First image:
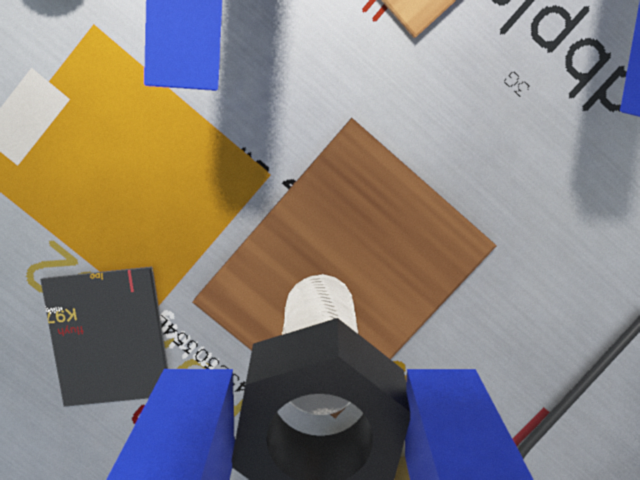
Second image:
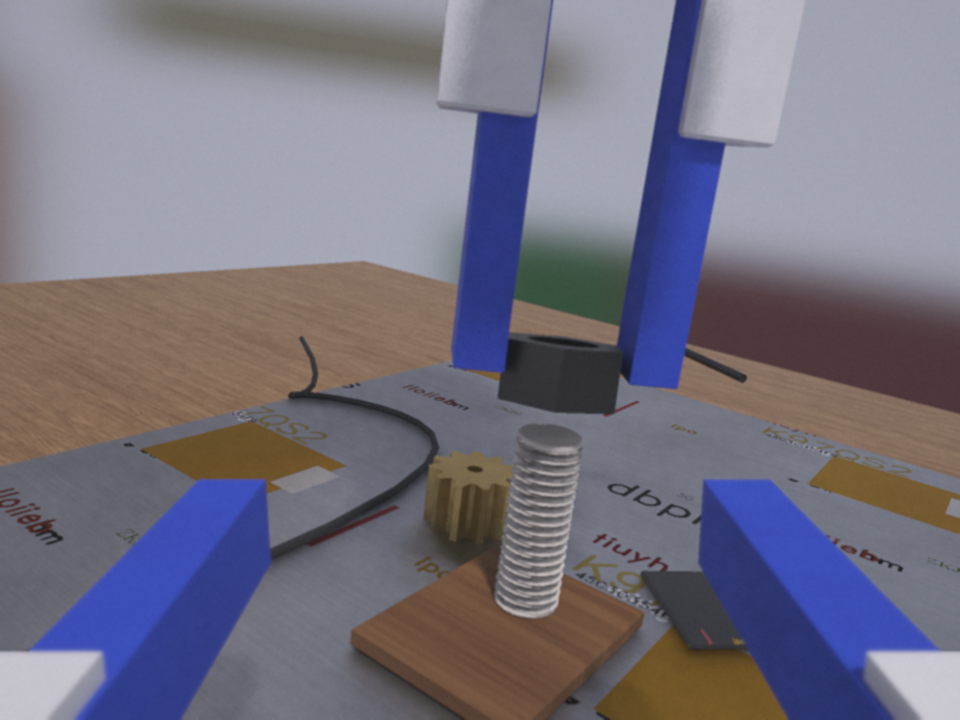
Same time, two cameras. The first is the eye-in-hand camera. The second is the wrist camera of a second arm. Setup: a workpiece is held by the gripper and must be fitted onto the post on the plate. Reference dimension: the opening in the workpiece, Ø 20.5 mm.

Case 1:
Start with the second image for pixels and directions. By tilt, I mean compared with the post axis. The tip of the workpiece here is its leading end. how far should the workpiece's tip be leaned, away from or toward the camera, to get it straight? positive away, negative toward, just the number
+8.0°
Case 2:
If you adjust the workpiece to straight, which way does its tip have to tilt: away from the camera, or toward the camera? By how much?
Away from the camera, 8.0 degrees
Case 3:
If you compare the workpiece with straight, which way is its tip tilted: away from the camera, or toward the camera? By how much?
Toward the camera, 8.0 degrees
